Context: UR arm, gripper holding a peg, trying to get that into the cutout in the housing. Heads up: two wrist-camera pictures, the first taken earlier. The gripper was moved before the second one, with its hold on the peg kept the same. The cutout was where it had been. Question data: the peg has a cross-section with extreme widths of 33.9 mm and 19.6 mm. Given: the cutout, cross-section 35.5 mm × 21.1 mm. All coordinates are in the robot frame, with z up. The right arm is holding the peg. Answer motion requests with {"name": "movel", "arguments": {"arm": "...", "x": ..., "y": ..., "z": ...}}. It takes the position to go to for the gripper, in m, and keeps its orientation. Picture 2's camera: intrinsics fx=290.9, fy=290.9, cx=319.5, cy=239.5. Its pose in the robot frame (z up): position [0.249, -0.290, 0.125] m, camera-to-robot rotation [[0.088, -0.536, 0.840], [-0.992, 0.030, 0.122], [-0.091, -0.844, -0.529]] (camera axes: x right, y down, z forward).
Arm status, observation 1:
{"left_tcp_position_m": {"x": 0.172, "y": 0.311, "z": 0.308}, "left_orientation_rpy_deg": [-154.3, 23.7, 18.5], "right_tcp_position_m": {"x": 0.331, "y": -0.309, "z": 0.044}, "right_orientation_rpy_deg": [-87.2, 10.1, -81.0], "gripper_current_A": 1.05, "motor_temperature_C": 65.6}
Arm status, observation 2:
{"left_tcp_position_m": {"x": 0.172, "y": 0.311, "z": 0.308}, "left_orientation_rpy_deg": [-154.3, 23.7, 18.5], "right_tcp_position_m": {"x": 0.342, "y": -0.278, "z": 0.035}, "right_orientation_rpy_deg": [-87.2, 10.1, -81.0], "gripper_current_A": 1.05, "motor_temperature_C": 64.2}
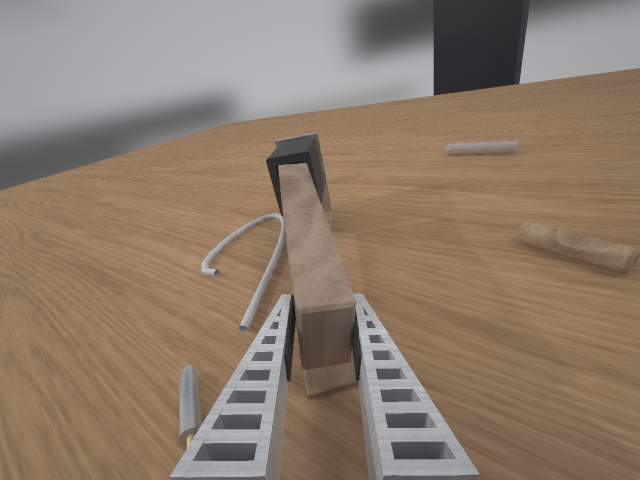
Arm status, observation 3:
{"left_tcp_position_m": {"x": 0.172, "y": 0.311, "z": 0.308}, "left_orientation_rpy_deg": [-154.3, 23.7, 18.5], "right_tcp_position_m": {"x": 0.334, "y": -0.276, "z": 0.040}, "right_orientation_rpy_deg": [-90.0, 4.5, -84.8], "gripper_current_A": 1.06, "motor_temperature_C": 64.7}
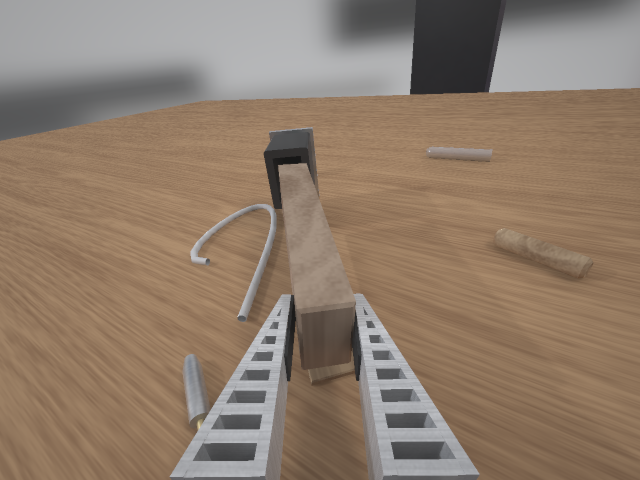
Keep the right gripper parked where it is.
{"name": "movel", "arguments": {"arm": "right", "x": 0.334, "y": -0.276, "z": 0.040}}

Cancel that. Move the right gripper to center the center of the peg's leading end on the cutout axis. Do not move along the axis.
{"name": "movel", "arguments": {"arm": "right", "x": 0.334, "y": -0.272, "z": 0.040}}
